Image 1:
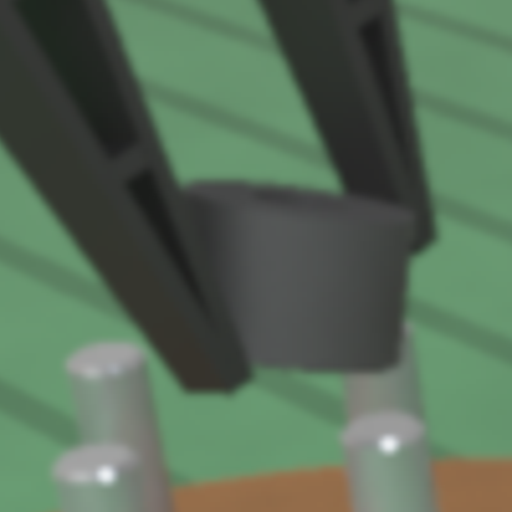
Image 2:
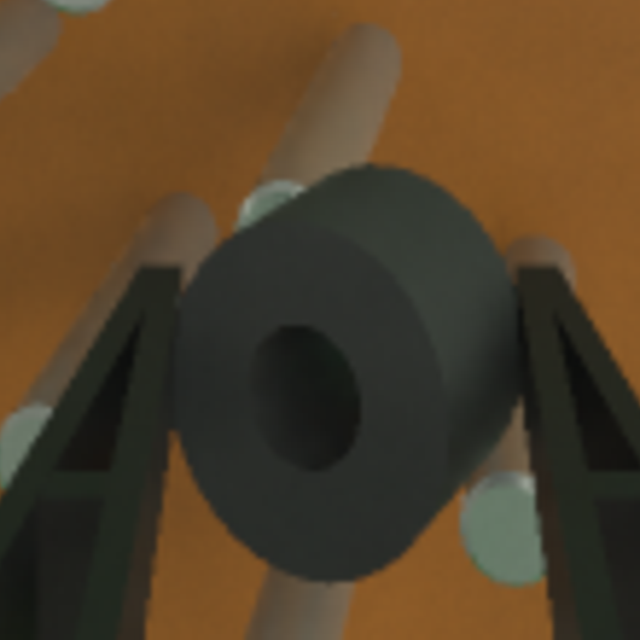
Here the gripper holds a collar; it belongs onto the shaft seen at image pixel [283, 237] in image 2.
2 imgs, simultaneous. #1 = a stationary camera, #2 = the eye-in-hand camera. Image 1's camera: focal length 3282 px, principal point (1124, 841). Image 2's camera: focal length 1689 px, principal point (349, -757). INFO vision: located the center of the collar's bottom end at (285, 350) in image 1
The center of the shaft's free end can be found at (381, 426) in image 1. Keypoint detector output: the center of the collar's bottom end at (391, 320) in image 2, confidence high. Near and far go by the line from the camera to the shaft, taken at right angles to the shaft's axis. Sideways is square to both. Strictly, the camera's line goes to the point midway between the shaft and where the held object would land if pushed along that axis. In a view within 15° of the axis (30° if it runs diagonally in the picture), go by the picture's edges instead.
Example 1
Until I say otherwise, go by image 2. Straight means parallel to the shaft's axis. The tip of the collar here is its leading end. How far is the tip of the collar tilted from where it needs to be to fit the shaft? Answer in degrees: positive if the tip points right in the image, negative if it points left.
+17°

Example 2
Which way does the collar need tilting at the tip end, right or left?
Left

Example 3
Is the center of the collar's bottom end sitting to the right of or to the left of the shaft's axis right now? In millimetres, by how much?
Right, 10.7 mm

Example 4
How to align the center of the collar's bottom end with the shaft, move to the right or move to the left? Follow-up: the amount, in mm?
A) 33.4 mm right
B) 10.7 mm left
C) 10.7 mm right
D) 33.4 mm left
B
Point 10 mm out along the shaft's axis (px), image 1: (368, 337)
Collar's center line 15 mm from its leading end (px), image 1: (299, 202)
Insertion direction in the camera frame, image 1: [0.03, 0.86, 0.51]
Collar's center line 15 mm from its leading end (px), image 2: (304, 396)
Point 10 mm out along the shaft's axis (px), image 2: (259, 286)
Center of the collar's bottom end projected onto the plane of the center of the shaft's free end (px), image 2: (410, 255)
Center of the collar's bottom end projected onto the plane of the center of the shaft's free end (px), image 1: (304, 464)

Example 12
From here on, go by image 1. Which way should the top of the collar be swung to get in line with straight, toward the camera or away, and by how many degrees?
Toward the camera, 11°

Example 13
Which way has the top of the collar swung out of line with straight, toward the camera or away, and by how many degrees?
Away from the camera, 11°
